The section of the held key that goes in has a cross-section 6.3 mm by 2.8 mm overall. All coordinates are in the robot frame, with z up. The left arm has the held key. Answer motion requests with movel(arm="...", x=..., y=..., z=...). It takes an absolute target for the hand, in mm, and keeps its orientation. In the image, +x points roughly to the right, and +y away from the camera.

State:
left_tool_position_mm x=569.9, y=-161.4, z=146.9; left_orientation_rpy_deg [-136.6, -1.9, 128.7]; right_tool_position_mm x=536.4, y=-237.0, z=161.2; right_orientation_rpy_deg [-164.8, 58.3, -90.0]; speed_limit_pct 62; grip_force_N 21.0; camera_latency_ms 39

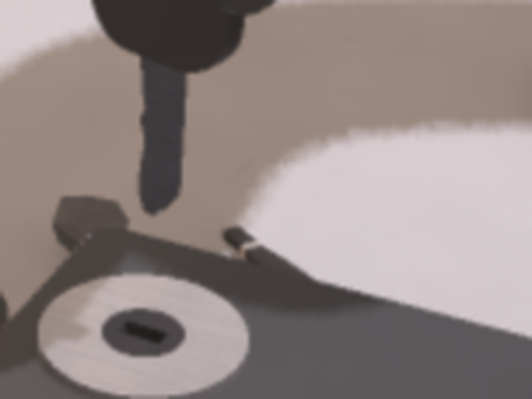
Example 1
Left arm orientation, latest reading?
[-136.6, -1.9, 128.7]
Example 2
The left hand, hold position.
movel(arm="left", x=569.9, y=-161.4, z=146.9)
